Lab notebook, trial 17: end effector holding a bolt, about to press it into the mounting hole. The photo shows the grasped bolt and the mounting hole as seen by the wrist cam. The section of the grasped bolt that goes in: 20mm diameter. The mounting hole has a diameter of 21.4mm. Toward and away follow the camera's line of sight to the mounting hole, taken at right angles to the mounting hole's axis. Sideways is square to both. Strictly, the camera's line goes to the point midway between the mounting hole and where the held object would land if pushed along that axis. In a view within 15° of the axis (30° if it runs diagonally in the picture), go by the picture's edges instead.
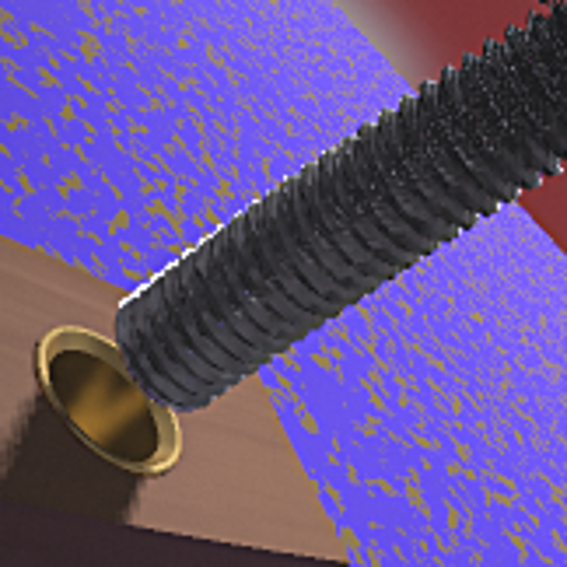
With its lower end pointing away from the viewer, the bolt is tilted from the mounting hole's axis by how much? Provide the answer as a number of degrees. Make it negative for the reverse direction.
8
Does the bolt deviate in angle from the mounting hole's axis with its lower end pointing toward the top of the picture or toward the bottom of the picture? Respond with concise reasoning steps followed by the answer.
Lower end at [160, 356]
50 mm back along its center line: [429, 167]
If it were straight, that would be at [403, 118]
The difference has a component of 51.8 px toward the bottom of the picture
At about 7.54 px/mm, that's 51.8 / 7.54 = 6.9 mm
Its top leans asin(6.9 / 50) = 8° that way, so its lower end points toward the top of the picture
Answer: up
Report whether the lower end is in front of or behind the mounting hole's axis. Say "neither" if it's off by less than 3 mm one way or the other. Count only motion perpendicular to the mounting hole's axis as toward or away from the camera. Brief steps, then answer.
Lower end at [160, 356], mounting hole at [112, 396]
Gap along the axis ≈ 10.0 mm
Pushed straight in, it lands at [120, 399]
Its miss has a component of 3.5 px away from the viewer
Scale that way ≈ 3.31 px/mm
Offset = 3.5 / 3.31 = 1.1 mm
Answer: neither
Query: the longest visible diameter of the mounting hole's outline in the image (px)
141 px
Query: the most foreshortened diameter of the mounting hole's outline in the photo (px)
71 px
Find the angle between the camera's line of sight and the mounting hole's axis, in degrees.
60°
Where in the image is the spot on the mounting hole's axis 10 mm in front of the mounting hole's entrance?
[152, 353]
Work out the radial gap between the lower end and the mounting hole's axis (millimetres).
1.5 mm
